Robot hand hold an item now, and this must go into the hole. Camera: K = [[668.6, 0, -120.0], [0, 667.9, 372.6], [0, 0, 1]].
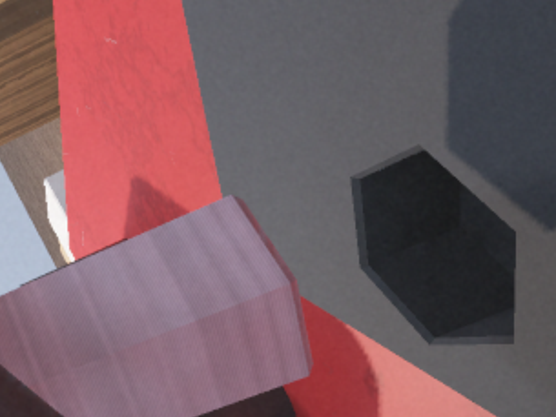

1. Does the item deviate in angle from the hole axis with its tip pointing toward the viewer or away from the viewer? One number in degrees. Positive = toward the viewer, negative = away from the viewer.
6.2
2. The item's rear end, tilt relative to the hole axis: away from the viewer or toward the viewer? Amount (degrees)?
6.2° away
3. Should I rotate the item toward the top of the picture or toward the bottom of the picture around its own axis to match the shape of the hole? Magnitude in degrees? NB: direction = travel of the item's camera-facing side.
1.6° up
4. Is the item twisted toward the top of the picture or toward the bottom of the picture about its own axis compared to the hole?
down
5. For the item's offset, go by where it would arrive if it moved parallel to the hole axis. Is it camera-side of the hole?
Yes.
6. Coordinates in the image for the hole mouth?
[424, 252]
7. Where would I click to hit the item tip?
[261, 283]
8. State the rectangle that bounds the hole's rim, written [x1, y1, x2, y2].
[355, 155, 509, 340]
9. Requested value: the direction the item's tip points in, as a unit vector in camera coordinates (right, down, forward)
[0.89, -0.38, -0.26]
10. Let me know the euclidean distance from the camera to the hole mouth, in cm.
12.6 cm
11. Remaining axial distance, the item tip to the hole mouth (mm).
23 mm
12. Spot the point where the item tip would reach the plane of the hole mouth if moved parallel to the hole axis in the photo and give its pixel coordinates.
[422, 214]
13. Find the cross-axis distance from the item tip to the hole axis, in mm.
6
